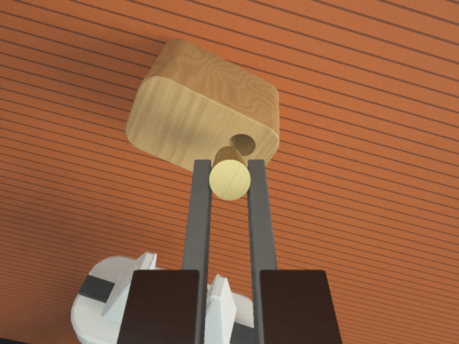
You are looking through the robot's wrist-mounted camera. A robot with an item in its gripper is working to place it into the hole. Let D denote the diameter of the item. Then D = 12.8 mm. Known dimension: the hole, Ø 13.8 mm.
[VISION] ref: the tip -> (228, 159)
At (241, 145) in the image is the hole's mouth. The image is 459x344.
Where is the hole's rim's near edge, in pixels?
(243, 134)

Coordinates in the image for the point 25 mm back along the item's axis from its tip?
(228, 166)

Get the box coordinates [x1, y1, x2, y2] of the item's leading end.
[215, 146, 241, 172]

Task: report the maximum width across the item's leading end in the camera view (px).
27

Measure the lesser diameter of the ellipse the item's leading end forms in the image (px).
27

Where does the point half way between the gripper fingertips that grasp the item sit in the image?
(229, 172)

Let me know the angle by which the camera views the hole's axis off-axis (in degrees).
37

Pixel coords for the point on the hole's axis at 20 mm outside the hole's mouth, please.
(238, 171)

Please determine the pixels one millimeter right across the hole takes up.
2.0

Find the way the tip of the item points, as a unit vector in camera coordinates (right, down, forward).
[-0.01, -0.14, 0.99]

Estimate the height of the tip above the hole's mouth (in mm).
11.2

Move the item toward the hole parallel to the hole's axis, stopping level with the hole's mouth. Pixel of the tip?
(230, 145)

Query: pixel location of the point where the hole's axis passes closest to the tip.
(240, 159)

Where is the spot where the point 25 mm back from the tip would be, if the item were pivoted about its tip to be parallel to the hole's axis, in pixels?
(222, 196)

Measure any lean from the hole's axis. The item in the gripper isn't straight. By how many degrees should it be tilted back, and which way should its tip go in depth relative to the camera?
33°, tip toward the camera

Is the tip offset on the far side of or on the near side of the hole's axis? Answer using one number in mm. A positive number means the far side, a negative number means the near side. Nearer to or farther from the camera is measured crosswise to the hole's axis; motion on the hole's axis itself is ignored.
1.1

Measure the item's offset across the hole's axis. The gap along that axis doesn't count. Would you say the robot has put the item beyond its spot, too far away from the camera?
Yes

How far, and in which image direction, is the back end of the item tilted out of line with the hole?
2° to the right

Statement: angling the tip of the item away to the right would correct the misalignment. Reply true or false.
true
